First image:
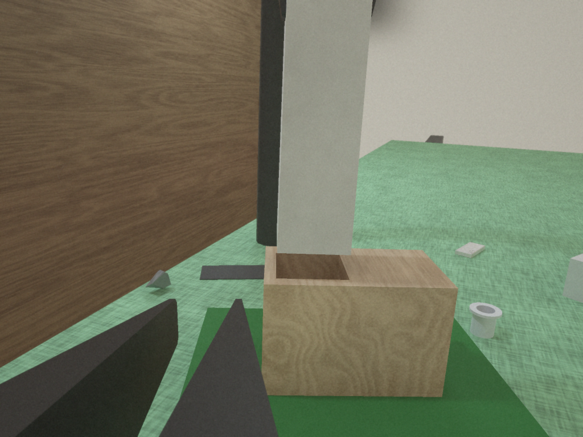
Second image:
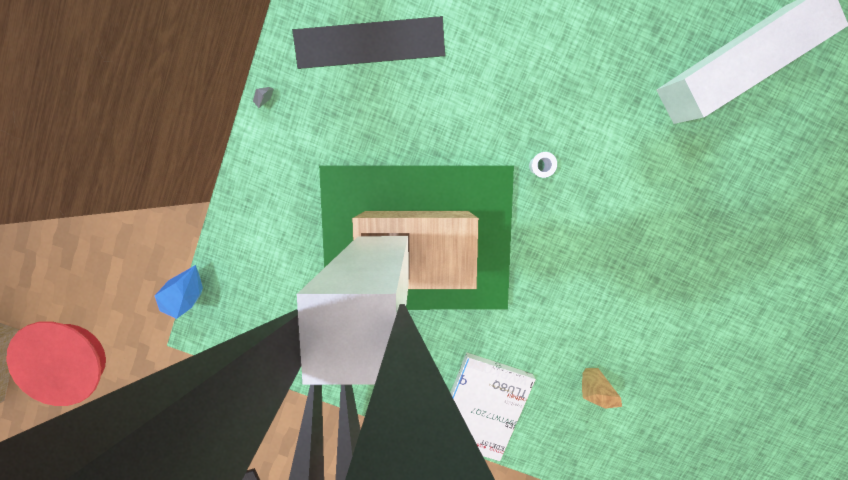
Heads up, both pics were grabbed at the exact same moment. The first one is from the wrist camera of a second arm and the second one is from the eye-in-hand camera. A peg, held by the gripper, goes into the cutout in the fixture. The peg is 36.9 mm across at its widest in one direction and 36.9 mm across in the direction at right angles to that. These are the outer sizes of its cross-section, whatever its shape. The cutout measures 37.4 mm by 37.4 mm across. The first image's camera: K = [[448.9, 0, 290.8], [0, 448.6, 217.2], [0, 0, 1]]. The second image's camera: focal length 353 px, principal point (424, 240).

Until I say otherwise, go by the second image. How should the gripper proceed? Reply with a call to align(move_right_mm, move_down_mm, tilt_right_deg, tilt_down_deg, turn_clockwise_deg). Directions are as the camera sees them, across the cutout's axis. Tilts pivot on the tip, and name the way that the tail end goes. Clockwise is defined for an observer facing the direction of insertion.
align(0.1, 0.0, 0, 0, 0)
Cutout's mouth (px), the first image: (310, 265)
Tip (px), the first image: (311, 242)
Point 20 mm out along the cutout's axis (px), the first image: (312, 230)
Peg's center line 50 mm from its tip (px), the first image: (316, 149)
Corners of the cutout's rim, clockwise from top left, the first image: (275, 253), (339, 254), (349, 280), (276, 278)
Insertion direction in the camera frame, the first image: [-0.04, 0.96, 0.27]
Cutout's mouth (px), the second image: (385, 256)
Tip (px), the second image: (383, 260)
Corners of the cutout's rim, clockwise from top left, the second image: (361, 233), (409, 233), (409, 279), (362, 279)
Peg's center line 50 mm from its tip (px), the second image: (375, 279)
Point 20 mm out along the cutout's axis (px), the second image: (382, 262)
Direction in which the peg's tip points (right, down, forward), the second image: [-0.01, -0.17, 0.98]
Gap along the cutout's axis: 0.0135 m
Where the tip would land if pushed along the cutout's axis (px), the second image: (385, 256)
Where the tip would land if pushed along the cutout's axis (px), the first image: (310, 265)
